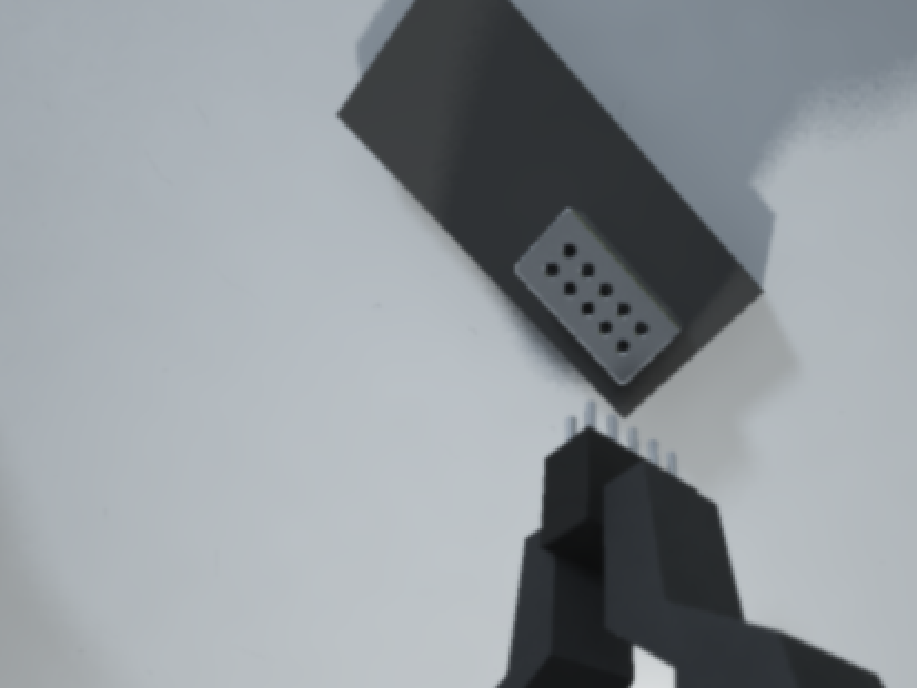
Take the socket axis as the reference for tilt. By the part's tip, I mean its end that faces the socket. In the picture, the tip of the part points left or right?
left

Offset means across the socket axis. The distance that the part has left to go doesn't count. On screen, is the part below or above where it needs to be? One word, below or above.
below

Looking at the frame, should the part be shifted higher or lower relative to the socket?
Higher

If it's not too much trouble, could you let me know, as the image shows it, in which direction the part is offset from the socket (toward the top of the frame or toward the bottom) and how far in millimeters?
Toward the bottom of the frame, 23.3 mm

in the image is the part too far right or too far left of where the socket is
too far right

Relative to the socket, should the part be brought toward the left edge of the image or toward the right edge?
It should be brought toward the left edge.

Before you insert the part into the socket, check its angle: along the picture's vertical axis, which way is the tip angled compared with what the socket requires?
Up

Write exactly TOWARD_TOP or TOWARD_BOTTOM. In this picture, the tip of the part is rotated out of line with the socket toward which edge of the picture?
TOWARD_TOP

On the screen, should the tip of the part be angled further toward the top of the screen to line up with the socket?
No
